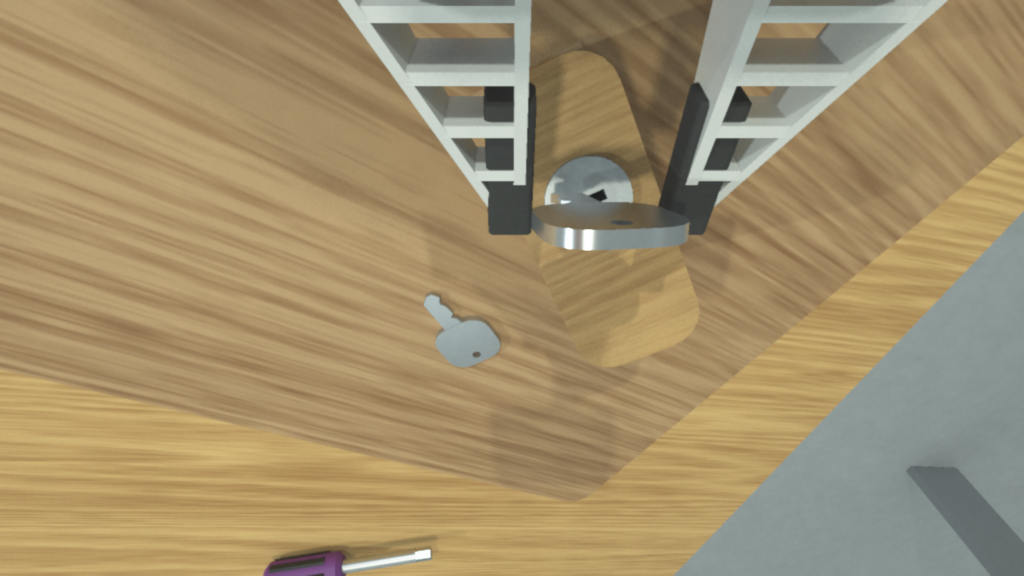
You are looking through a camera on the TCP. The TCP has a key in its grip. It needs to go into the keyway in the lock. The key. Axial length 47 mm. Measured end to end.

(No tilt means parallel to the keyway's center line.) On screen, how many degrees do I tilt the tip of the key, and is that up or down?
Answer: 4°, up

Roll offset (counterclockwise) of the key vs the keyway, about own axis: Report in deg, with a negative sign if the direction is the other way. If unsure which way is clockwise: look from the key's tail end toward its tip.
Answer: -25

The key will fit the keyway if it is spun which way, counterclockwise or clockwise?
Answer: counterclockwise

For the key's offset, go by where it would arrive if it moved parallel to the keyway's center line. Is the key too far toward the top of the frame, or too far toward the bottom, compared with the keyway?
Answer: Too far toward the top

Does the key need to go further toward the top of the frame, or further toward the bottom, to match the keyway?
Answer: Further toward the bottom

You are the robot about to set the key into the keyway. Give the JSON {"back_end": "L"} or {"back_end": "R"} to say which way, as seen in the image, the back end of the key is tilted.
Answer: {"back_end": "R"}

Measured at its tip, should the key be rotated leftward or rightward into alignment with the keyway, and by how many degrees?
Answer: Rightward, 9°

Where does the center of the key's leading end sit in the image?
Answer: (561, 195)

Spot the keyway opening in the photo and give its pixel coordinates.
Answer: (588, 201)

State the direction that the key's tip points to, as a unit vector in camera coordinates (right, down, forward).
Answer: [-0.16, -0.32, 0.94]

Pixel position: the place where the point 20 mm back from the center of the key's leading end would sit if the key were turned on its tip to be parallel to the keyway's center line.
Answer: (569, 217)

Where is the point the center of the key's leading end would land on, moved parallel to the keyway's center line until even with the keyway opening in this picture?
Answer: (559, 191)
